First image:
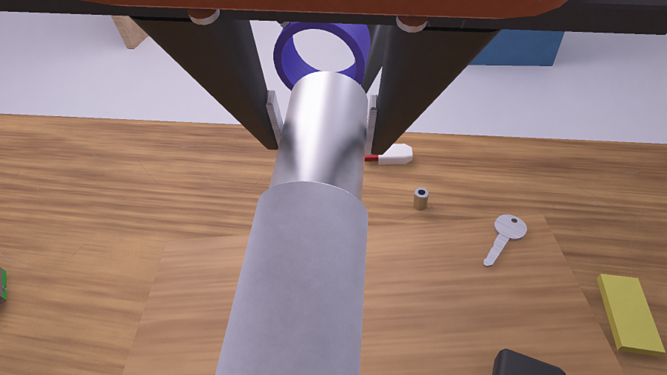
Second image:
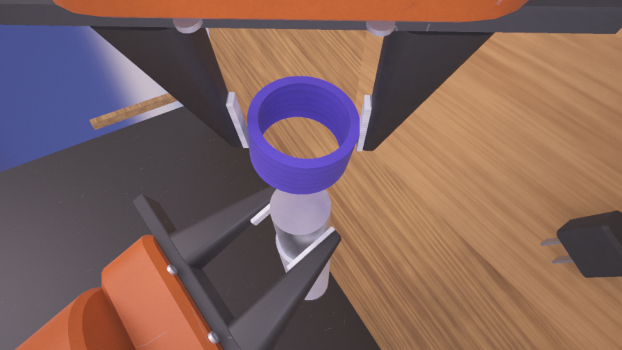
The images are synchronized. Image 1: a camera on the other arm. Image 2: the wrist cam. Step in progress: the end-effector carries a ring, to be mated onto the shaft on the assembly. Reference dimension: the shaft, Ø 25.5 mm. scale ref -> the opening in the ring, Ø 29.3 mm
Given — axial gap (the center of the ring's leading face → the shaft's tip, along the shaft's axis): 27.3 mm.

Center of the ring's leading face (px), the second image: (299, 149)
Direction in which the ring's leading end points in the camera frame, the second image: [-0.11, 0.47, 0.88]
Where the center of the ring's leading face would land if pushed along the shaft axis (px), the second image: (302, 183)
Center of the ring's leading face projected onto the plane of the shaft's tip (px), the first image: (308, 117)
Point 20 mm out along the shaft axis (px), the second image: (297, 183)
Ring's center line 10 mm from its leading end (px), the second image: (302, 134)
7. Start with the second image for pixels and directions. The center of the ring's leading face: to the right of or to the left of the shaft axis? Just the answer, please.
Right
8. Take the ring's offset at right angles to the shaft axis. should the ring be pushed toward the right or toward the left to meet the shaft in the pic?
toward the left
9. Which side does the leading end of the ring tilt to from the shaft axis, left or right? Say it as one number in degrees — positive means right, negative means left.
-7
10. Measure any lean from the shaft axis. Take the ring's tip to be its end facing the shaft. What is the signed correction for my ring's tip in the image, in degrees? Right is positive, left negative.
7°
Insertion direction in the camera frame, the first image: [-0.10, 0.82, -0.56]
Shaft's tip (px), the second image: (300, 205)
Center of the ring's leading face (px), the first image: (318, 65)
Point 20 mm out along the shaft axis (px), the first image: (335, 63)
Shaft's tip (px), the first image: (329, 103)
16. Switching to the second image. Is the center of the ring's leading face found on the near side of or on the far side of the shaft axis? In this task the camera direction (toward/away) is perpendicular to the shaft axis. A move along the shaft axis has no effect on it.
Far side
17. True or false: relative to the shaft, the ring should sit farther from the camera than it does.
False
